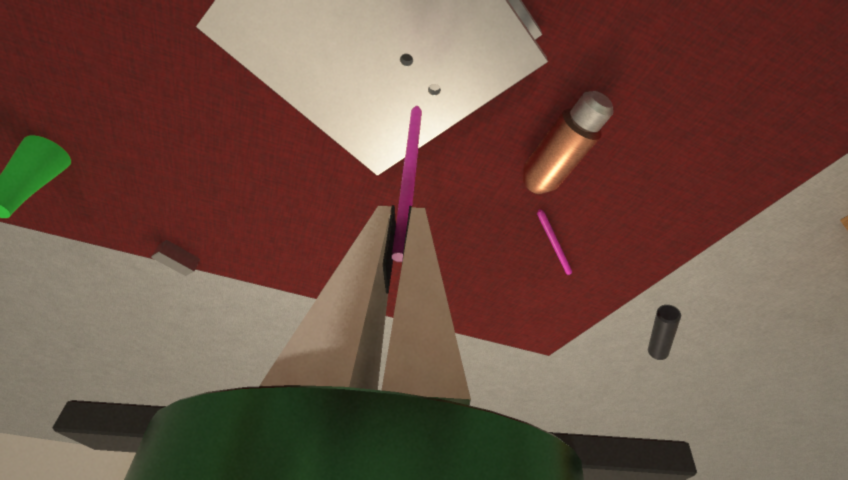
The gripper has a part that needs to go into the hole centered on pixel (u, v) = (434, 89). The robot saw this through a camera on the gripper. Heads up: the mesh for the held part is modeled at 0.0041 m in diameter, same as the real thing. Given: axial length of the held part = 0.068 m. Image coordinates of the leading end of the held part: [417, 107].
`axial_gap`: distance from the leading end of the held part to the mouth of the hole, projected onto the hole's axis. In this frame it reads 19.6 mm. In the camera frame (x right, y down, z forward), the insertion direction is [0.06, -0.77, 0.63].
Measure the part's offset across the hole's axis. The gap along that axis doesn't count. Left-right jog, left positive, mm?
-5.8 mm

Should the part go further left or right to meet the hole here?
right

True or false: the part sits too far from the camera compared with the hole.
False

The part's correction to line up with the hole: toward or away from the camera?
Away

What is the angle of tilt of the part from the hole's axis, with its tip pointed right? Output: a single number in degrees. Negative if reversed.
-1

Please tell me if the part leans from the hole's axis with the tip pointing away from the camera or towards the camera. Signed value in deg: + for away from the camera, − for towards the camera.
-2

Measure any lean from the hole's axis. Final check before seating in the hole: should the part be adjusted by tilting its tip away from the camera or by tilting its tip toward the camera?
It should be adjusted by tilting its tip 2° away from the camera.
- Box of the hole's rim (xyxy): [428, 84, 440, 95]
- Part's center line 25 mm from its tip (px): [411, 153]
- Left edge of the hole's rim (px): [428, 89]
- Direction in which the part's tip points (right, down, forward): [0.06, -0.79, 0.60]
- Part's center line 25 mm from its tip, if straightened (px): [411, 151]
